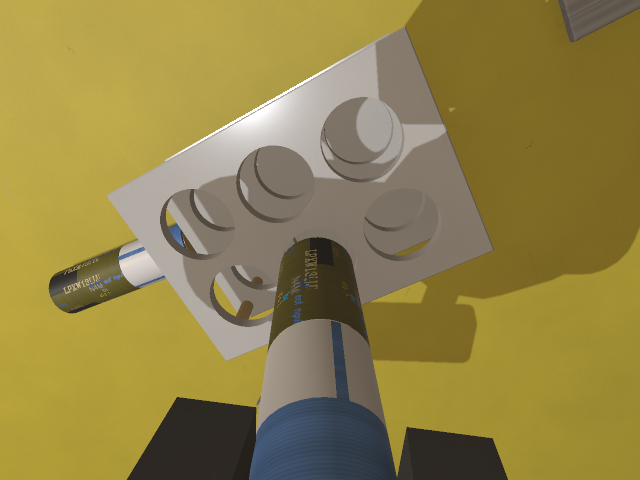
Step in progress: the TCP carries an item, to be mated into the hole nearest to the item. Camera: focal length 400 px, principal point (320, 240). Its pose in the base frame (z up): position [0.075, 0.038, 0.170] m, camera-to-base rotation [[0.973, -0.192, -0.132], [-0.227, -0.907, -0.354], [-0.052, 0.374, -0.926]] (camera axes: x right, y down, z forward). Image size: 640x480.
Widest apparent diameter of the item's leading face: 73 px
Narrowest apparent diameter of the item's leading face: 64 px
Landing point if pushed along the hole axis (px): (318, 255)
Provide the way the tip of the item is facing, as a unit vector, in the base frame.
[-0.06, 0.06, -1.00]
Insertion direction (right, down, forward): [0.05, -0.37, 0.93]
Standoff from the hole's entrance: 10.0 mm
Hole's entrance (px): (319, 263)
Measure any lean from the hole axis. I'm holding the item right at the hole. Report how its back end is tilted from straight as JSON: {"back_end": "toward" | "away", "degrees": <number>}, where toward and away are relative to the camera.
{"back_end": "away", "degrees": 2}
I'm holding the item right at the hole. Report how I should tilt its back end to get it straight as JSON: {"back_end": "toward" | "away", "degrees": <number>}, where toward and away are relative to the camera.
{"back_end": "toward", "degrees": 2}
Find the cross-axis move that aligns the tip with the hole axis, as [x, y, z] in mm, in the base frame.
[-0.3, -2.5, 0.0]
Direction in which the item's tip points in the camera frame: [-0.02, -0.41, 0.91]
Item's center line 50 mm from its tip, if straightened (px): (299, 400)
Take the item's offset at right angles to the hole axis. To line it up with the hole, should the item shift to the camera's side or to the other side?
the other side
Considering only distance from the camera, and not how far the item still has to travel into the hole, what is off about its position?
It is too close to the camera
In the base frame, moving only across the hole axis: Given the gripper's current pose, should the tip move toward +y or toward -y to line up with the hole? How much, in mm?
-y, 2.5 mm
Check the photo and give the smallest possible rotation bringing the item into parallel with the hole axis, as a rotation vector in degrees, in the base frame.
[-3, -4, 0]
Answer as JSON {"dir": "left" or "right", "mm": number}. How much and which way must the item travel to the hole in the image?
{"dir": "right", "mm": 0.6}
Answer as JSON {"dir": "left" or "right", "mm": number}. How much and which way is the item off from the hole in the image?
{"dir": "left", "mm": 0.6}
